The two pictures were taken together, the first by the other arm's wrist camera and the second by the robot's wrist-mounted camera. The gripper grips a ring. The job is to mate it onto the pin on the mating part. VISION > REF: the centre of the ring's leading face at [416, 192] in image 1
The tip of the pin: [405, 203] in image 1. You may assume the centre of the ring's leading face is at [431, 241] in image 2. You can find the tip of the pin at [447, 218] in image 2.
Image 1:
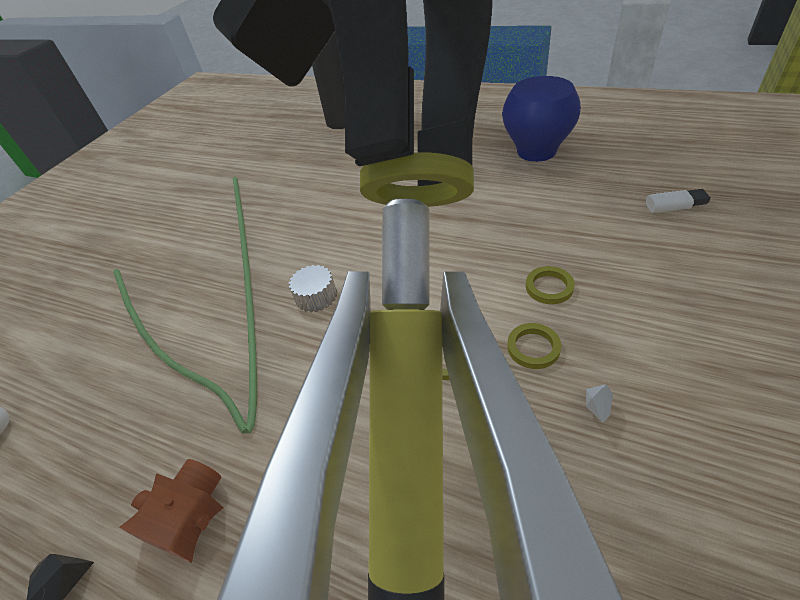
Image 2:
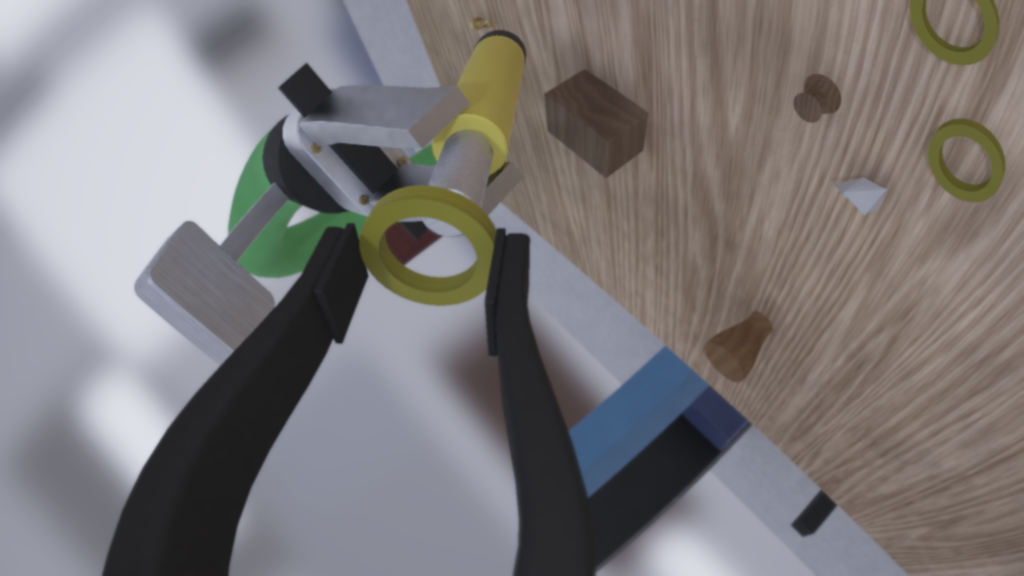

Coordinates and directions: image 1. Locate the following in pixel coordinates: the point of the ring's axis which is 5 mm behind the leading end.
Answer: [416, 176]
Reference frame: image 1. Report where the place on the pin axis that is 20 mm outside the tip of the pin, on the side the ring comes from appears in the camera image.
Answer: [405, 142]
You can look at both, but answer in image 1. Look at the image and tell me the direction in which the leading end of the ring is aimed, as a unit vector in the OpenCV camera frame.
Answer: [0.00, 1.00, -0.06]
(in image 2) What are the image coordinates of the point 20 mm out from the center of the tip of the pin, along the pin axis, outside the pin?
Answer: [430, 275]
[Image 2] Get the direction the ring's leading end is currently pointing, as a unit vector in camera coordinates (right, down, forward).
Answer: [0.09, -0.71, 0.70]
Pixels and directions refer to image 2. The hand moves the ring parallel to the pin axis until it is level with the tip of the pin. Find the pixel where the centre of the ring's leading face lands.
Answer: [433, 238]
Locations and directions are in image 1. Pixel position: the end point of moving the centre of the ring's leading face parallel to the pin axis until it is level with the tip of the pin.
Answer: [416, 197]
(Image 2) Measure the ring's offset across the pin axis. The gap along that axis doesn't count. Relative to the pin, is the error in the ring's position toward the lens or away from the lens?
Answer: Away from the lens
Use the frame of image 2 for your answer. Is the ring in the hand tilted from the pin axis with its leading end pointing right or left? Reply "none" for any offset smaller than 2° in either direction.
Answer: none
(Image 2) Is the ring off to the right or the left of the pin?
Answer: It's off to the left.
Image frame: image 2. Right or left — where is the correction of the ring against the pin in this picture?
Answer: Right
